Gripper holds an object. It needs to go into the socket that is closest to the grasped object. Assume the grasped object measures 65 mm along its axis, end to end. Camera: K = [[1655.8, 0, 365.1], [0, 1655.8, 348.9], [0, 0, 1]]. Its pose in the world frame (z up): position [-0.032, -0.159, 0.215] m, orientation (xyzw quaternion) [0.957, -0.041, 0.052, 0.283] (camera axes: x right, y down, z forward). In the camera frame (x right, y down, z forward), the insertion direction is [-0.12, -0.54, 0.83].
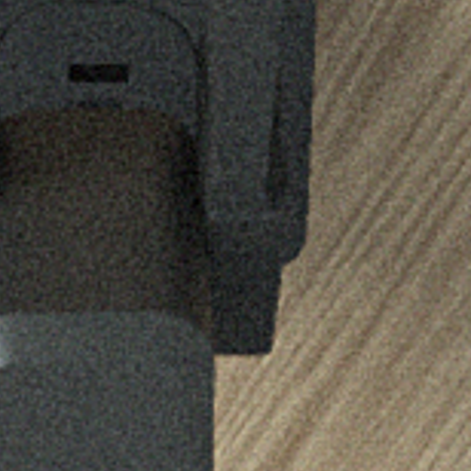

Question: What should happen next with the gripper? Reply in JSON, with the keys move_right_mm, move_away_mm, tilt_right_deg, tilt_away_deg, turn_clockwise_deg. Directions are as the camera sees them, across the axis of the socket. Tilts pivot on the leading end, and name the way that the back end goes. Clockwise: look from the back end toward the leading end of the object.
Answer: {"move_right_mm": 0.0, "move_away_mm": -0.2, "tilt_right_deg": 0, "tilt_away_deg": 0, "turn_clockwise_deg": 0}
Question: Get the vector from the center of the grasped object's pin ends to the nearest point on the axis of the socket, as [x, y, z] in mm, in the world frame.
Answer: [0.1, 0.2, 0.0]
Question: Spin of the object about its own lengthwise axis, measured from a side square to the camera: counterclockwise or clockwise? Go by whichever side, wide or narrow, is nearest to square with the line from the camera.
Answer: counterclockwise
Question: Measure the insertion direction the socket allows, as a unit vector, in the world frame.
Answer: [0.00, 0.00, -1.00]
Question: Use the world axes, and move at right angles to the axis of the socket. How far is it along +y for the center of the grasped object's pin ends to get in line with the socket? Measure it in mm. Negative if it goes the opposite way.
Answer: 0.2
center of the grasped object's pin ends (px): (98, 153)
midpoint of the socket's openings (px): (99, 120)
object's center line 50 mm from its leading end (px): (91, 384)
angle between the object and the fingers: 61.0°
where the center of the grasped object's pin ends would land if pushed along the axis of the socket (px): (99, 122)
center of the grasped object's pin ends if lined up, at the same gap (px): (98, 151)
